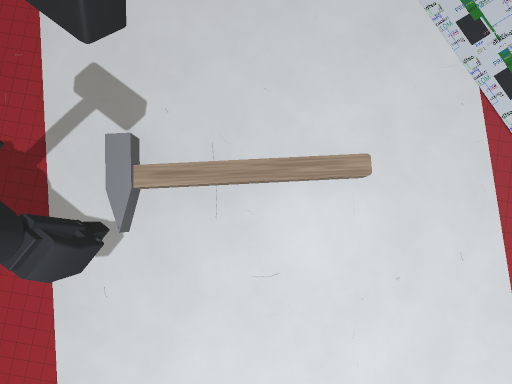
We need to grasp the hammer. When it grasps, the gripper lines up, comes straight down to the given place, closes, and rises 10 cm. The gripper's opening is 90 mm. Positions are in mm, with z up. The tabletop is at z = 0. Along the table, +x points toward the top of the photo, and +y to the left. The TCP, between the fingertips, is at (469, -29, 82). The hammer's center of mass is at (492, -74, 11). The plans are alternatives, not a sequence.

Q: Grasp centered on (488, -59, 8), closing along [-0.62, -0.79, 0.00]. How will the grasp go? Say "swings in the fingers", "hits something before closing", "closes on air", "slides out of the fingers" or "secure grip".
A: secure grip

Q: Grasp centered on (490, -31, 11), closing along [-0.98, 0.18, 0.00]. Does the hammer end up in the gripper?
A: No

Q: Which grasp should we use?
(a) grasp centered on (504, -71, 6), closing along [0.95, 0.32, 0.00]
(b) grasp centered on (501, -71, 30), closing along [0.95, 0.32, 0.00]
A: (a)

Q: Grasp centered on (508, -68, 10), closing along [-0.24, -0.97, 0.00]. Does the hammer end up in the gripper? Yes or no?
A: No

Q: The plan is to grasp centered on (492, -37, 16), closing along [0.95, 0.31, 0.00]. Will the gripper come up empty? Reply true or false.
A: true
